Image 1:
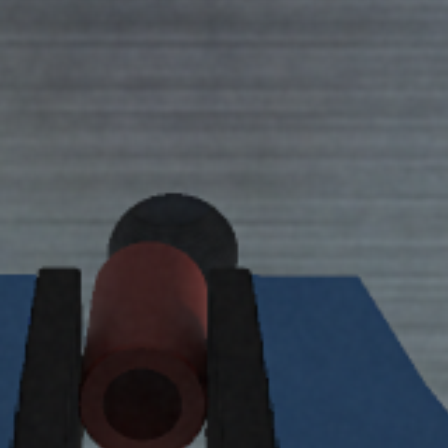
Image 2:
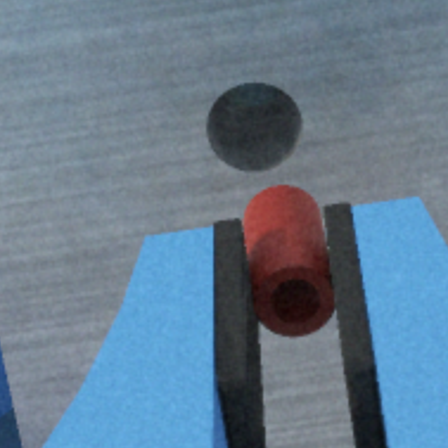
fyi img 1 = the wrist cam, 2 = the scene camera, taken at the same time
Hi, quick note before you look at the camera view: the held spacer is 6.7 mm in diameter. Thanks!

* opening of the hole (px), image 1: (172, 254)
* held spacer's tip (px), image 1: (150, 295)
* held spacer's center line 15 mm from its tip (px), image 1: (142, 404)
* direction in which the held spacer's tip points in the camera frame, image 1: [0.04, -0.34, 0.94]
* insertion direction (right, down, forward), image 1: [0.01, -0.37, 0.93]
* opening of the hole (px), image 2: (254, 127)
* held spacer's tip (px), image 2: (282, 220)
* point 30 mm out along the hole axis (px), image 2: (263, 267)
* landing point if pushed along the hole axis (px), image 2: (276, 157)
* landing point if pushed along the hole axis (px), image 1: (149, 209)
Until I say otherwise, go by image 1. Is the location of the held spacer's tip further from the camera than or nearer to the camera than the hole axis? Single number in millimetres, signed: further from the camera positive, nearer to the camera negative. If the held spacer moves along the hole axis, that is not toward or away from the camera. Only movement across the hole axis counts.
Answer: -3
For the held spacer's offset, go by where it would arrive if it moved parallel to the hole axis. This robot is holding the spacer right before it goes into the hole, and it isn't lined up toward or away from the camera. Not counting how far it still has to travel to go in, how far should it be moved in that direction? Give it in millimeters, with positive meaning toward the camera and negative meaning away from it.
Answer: -3 mm
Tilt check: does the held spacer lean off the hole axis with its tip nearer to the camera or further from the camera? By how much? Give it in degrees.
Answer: further, 2 deg
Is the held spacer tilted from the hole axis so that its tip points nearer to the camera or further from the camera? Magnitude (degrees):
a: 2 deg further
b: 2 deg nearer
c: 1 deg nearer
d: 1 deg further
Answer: a
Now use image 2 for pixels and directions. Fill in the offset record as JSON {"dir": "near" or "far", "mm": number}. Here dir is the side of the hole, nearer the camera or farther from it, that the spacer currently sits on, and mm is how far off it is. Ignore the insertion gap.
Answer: {"dir": "far", "mm": 3}
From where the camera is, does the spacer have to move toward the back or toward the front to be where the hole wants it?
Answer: front
